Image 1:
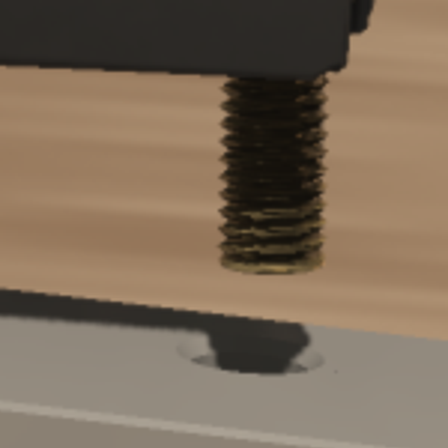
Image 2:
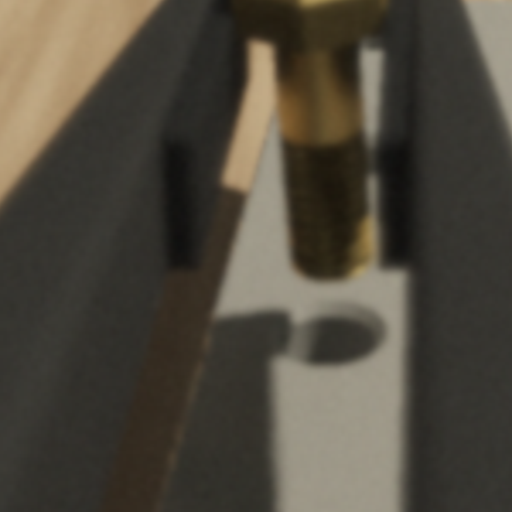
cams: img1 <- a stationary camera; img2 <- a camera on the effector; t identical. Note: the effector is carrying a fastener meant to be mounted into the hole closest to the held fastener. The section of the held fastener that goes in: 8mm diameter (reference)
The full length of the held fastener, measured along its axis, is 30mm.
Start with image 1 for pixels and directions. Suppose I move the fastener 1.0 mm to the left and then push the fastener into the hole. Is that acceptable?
No. Tilt the fastener's back end 4° to the right and 3° toward the viewer, pivoting on its leading end. Then make that move, and push it straight in.
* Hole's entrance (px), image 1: (250, 354)
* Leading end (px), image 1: (271, 265)
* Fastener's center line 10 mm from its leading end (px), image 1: (273, 128)
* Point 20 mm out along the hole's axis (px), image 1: (273, 84)
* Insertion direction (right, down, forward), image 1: [-0.08, 0.95, 0.32]
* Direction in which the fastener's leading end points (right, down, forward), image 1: [-0.01, 0.96, 0.27]
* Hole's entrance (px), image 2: (329, 332)
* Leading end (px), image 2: (332, 260)
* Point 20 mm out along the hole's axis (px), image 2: (325, 134)
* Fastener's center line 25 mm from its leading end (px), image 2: (313, 13)
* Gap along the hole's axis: 6.9 mm
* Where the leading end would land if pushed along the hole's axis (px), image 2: (333, 325)
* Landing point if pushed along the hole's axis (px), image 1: (264, 357)

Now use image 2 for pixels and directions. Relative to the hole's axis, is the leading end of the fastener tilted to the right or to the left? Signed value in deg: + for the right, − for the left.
3

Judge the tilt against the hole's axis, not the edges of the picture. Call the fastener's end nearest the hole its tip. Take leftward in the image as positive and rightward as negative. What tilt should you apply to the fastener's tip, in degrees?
3°
